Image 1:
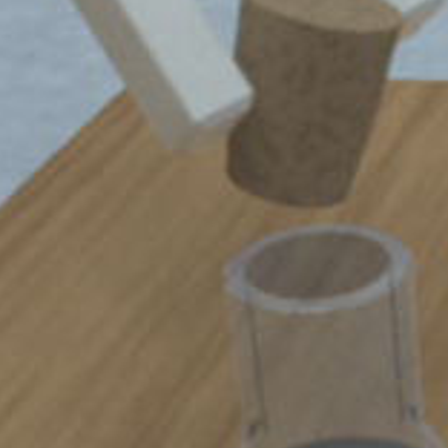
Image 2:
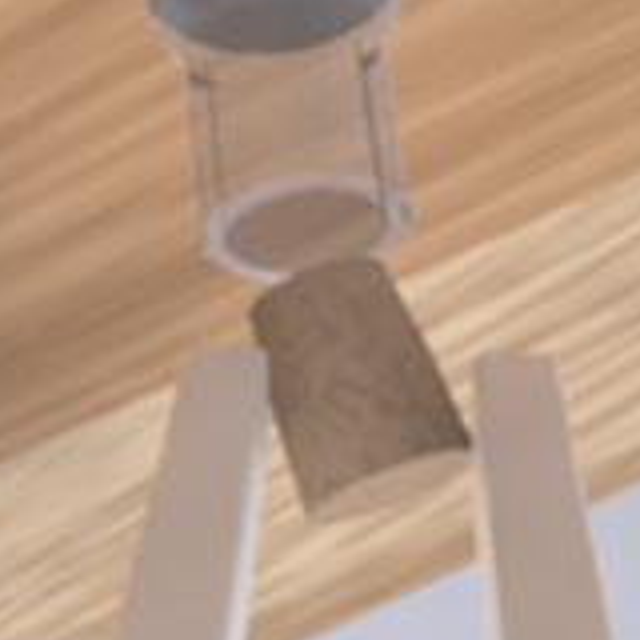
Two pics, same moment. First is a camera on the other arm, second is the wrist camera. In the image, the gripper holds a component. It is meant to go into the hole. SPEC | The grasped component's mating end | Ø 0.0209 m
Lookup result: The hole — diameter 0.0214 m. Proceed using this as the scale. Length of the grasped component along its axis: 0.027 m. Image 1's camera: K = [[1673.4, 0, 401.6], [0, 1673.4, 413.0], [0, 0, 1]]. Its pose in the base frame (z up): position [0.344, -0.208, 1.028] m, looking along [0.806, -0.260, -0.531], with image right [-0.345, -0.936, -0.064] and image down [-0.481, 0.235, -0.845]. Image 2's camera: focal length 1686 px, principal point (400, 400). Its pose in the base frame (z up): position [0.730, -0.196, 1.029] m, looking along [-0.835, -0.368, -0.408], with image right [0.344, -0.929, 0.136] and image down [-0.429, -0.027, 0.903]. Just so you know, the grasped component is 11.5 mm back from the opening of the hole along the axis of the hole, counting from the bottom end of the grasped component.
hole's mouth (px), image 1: (317, 264)
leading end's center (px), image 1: (288, 180)
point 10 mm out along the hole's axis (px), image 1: (310, 201)
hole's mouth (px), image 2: (306, 233)
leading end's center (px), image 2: (316, 291)
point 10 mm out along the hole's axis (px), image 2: (315, 301)
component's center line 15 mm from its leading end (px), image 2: (359, 400)
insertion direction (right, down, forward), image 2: [-0.14, -0.90, 0.41]
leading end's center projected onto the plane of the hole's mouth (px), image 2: (306, 211)
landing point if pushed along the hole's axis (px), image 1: (295, 252)

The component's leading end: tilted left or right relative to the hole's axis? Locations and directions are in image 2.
left

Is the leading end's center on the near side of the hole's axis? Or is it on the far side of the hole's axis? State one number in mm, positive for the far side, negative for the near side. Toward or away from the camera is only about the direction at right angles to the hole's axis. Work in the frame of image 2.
-5.3

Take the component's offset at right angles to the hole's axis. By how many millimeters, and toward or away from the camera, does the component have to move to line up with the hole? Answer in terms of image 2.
5.3 mm away from the camera.

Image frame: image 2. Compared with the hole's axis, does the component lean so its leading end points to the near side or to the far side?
near side
